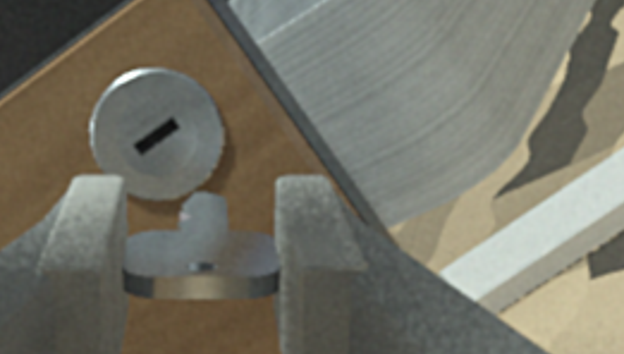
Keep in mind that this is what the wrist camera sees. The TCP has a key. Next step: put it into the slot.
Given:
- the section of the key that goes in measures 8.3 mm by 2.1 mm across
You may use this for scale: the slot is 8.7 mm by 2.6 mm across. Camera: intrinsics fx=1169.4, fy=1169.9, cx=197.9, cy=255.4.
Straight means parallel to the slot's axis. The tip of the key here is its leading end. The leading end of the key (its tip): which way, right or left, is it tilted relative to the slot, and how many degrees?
Left, 2°
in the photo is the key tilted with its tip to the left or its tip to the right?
left
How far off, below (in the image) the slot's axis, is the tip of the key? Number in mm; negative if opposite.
8.8
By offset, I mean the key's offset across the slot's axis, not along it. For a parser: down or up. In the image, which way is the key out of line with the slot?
down
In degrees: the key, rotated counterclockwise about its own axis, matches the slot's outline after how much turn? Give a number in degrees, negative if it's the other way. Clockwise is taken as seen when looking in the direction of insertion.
36
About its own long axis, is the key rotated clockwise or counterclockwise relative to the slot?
clockwise
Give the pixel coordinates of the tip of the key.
(200, 199)
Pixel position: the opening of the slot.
(156, 136)
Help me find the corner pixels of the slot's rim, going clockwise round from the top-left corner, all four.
(132, 144), (172, 116), (181, 128), (141, 156)
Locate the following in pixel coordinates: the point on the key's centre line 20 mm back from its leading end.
(201, 233)
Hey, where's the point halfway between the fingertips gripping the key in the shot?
(201, 245)
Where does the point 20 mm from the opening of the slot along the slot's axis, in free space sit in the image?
(148, 161)
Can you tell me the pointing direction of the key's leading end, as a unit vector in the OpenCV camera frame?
[0.00, -0.30, 0.95]
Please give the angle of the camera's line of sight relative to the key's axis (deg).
15
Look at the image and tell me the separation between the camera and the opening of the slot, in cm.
20.5 cm
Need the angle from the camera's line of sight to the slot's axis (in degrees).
12
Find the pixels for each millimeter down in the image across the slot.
5.7
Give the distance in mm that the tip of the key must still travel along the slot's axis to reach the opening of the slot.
Can't tell exactly from nearly end-on: roughly 3 to 24 mm. A look from the side would settle it.
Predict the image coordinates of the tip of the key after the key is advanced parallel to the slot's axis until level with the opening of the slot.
(202, 186)
